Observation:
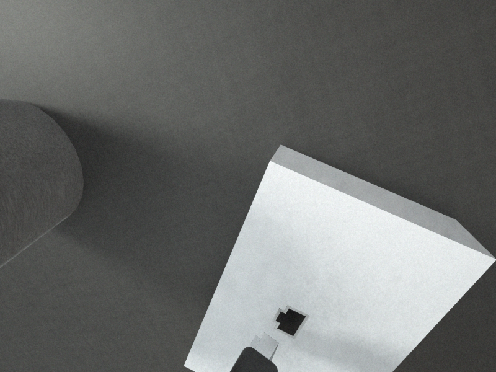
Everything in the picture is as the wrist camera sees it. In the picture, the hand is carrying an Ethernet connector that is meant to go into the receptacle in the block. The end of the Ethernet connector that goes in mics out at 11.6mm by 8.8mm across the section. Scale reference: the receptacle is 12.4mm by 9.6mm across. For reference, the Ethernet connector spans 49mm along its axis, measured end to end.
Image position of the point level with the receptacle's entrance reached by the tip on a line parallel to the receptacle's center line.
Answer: (269, 326)
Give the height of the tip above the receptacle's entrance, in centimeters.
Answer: 1.1 cm
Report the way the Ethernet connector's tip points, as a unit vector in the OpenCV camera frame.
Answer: [0.34, -0.05, 0.94]
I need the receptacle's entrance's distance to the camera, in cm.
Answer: 12.9 cm
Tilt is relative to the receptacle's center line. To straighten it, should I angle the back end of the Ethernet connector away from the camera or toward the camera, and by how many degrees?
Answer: Away from the camera, 15 degrees
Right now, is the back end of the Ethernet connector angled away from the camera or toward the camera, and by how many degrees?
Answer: Toward the camera, 15 degrees
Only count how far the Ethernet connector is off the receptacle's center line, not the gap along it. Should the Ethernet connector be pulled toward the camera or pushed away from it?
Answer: pulled
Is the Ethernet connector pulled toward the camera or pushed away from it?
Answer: pushed
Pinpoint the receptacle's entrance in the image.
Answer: (291, 322)
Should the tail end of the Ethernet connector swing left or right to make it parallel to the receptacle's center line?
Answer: Right
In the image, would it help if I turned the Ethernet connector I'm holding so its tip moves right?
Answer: No
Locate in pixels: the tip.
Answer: (265, 348)
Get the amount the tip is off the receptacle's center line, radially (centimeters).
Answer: 1.0 cm
